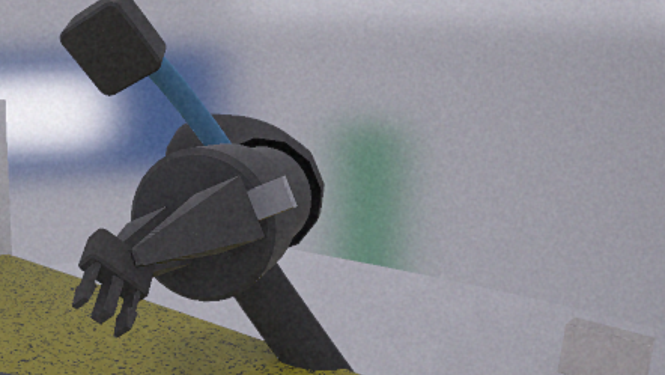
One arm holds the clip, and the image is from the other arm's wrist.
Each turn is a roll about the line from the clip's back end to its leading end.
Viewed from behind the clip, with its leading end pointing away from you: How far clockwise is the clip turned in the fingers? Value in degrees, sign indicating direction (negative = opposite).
16
